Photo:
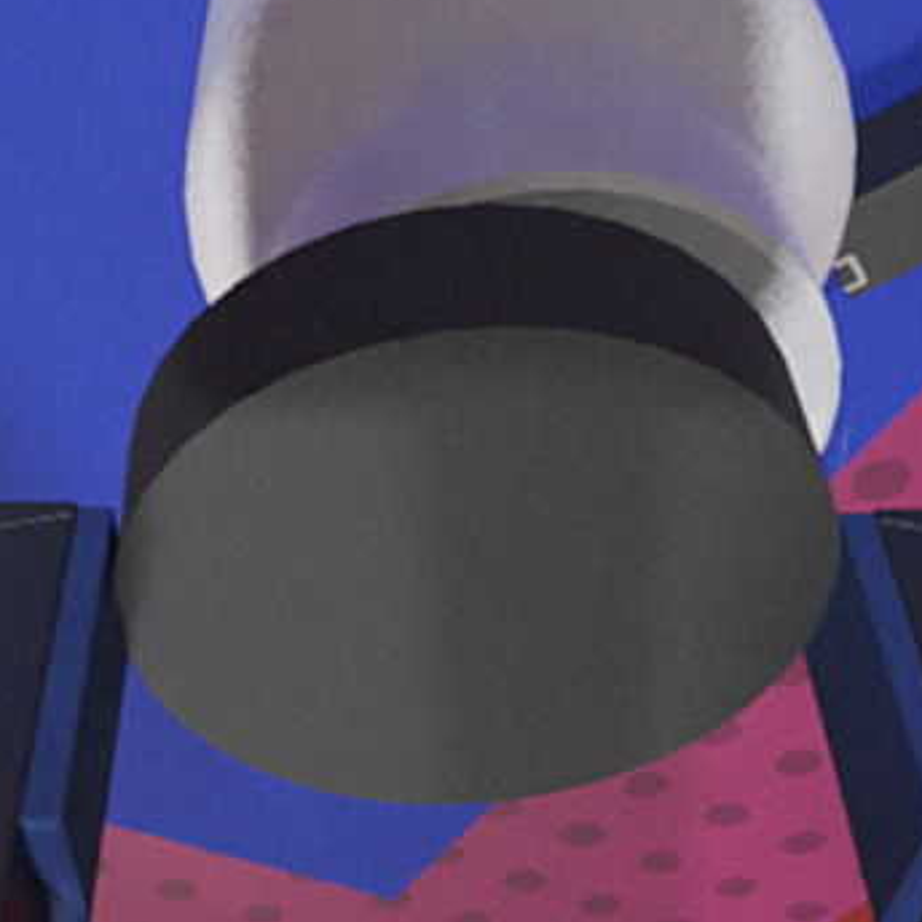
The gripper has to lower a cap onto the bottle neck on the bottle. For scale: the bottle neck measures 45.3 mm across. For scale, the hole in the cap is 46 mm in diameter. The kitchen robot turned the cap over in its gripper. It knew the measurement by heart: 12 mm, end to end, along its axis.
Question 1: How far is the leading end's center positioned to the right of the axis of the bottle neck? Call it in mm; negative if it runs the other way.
-6.4
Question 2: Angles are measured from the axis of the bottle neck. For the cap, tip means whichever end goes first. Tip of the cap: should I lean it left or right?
Right.
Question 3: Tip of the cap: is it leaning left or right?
Left.
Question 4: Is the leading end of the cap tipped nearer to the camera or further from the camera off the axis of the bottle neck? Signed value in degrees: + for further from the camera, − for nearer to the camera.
-2
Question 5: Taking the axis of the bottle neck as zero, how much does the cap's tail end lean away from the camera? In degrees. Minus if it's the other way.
2
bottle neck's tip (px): (542, 435)
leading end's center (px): (462, 485)
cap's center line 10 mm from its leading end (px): (473, 585)
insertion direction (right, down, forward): [-0.01, -0.74, 0.67]
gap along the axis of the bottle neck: 5.2 mm
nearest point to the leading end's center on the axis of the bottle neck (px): (548, 481)
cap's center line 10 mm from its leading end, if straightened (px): (468, 583)
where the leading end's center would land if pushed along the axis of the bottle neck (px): (459, 439)
